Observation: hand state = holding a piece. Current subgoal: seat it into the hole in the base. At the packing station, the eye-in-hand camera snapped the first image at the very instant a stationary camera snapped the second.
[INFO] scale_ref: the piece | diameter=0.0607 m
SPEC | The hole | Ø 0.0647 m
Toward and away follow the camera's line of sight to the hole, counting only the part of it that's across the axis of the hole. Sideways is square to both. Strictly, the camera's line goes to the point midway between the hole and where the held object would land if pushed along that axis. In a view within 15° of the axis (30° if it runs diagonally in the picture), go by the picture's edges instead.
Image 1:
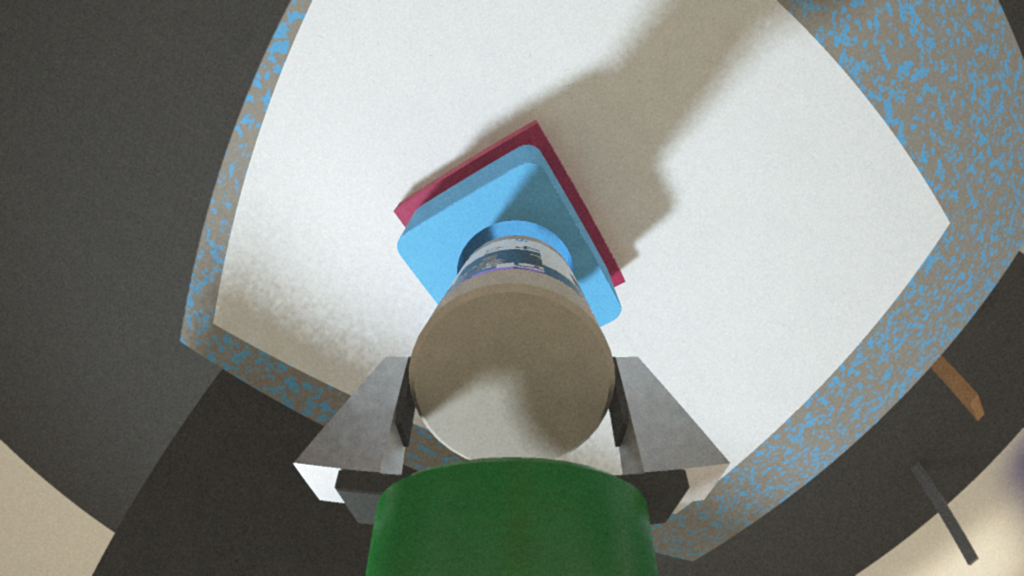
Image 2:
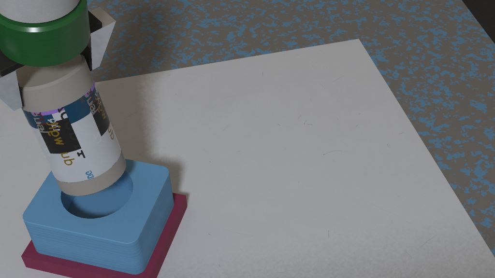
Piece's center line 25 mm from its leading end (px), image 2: [83, 152]
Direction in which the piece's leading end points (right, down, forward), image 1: [0.02, -0.24, 0.97]
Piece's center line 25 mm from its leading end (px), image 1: [515, 307]
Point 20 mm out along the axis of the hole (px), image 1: [515, 293]
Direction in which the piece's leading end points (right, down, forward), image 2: [0.21, 0.81, 0.55]
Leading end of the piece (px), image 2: [93, 175]
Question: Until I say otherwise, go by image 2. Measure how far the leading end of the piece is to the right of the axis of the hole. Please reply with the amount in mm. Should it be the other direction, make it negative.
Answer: 0.5
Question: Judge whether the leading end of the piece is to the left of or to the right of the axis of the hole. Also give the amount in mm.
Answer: 0.5 mm right
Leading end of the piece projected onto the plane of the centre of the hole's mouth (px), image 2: [97, 190]
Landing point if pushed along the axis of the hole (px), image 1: [516, 275]
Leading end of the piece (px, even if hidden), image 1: [516, 293]
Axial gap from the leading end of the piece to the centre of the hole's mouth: 20.0 mm
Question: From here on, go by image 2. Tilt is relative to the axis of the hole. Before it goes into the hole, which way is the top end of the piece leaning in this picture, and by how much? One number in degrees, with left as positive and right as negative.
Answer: 7°
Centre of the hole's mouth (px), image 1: [515, 275]
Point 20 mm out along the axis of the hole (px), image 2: [92, 175]
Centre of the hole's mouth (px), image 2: [97, 190]
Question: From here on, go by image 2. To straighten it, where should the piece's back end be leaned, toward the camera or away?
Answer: It should be leaned toward the camera.
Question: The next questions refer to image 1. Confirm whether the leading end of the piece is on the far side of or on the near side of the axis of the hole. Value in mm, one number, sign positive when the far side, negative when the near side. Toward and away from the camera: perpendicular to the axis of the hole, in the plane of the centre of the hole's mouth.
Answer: 0.0
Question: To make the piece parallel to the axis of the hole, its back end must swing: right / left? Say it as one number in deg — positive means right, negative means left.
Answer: 1
